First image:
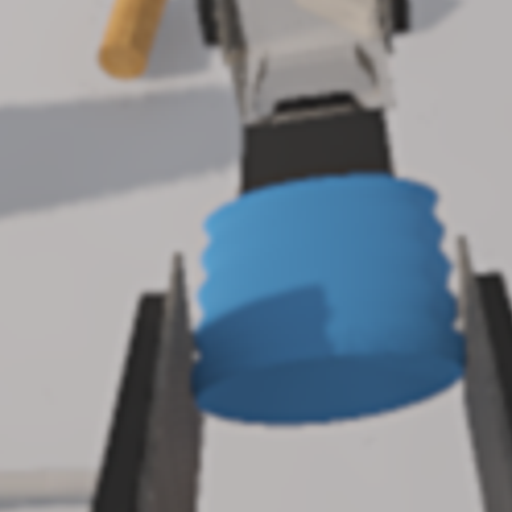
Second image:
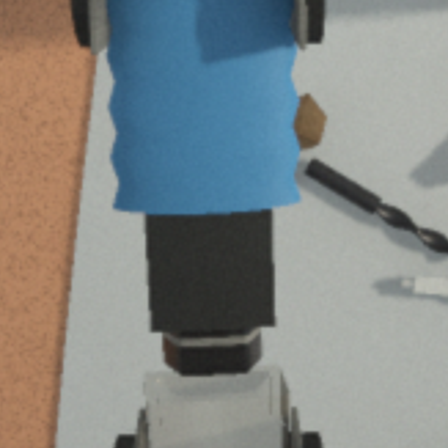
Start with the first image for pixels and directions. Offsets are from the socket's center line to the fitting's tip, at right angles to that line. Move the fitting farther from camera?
No
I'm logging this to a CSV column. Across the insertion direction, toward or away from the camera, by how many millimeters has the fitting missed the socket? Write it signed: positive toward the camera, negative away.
-3
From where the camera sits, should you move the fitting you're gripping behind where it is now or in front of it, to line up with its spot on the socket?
In front
